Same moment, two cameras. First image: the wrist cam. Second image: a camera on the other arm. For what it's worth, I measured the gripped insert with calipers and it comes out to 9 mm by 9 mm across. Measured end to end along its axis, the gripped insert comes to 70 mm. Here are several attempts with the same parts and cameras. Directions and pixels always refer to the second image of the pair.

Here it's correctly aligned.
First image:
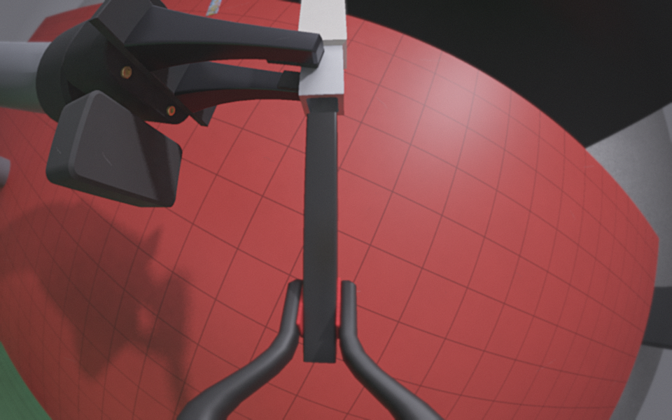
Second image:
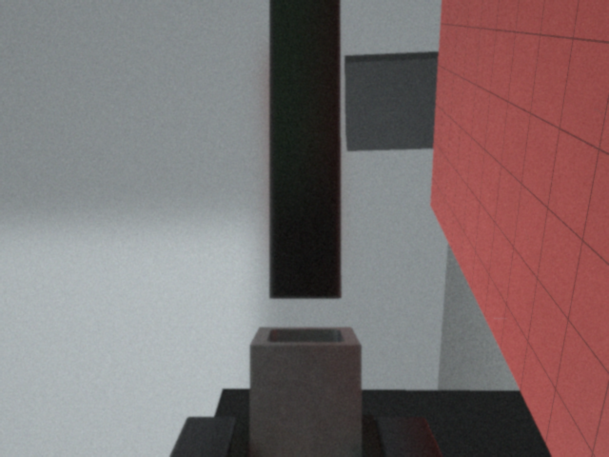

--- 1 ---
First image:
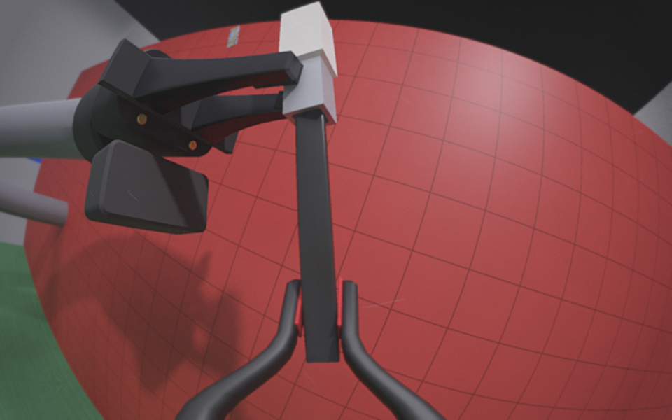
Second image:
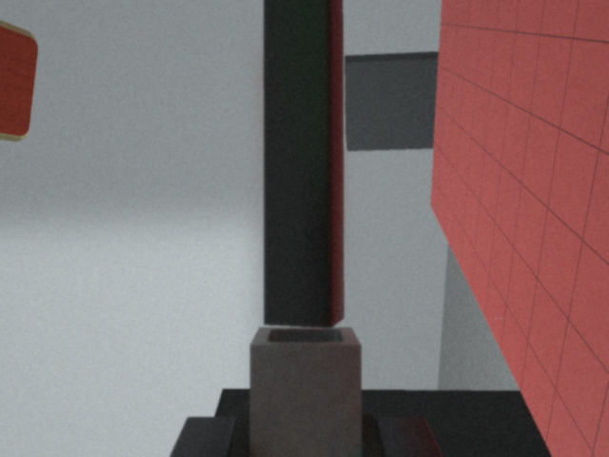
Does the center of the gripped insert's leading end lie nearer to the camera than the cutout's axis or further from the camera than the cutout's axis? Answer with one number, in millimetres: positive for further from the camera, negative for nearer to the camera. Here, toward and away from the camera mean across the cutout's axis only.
0.0
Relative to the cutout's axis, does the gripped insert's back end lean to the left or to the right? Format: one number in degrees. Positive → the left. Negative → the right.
0
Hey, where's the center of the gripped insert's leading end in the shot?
(305, 321)
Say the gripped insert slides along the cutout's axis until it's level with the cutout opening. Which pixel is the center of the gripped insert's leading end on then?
(305, 335)

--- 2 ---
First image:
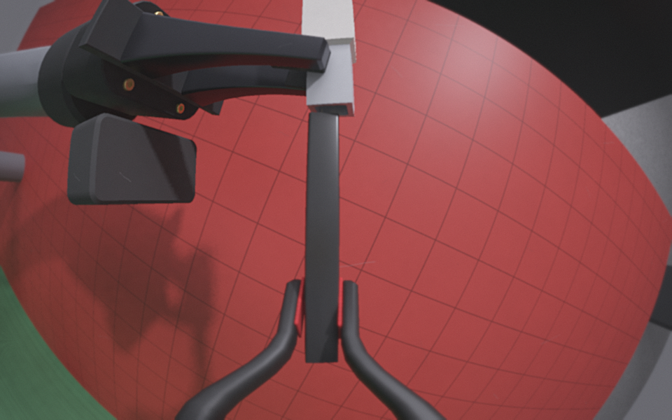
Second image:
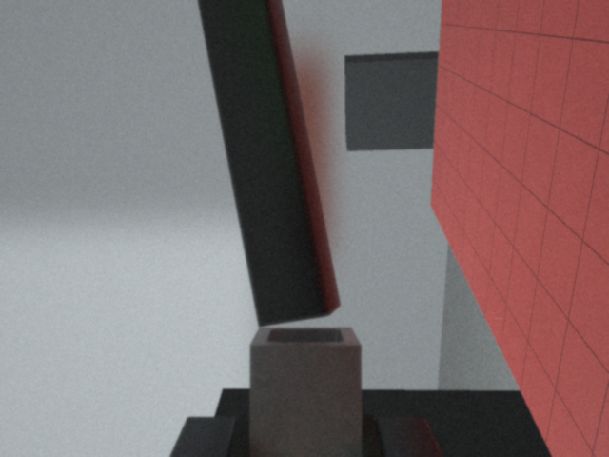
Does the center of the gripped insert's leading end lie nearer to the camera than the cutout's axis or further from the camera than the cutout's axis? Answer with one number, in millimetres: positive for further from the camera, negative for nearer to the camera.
-2.9
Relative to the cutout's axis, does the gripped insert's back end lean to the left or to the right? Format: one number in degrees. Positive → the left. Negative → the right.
+11
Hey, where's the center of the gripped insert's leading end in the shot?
(301, 315)
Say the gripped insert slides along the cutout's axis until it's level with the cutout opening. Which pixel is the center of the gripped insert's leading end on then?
(301, 339)
